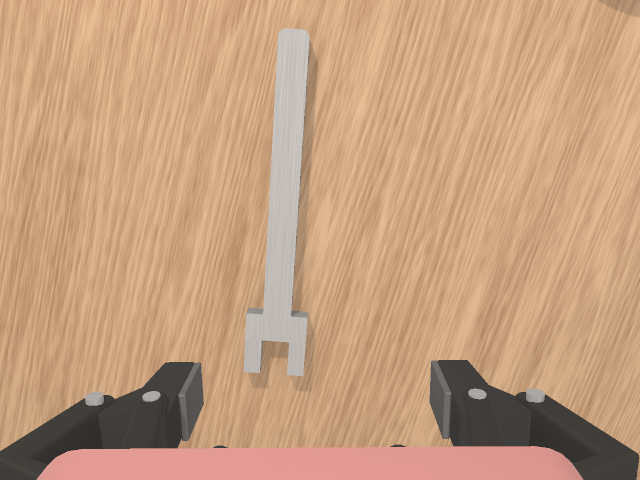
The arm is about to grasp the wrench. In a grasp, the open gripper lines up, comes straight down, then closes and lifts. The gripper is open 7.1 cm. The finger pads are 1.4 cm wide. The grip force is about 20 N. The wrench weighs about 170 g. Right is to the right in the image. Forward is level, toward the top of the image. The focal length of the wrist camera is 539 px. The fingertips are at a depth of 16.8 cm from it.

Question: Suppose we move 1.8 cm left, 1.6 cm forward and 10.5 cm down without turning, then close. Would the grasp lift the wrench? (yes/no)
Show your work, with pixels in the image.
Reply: Open fingertips: [212, 249] and [355, 248]
Their height above the table: 0.3 cm
Way in: clear.
The fingers overlap it by 0.6 cm from their tips.
Width at the pads: 1.4 cm
Once gripped, the pads press on it head-on.
Weight: about 170 g
Center of mass: [282, 228], 1.0 cm horizontally from the middle of where it's gripped
The pads can hold that.
Answer: yes

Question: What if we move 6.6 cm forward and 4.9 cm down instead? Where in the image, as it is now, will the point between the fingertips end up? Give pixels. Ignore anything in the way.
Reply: [318, 157]

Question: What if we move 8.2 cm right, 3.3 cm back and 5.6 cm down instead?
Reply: [510, 388]
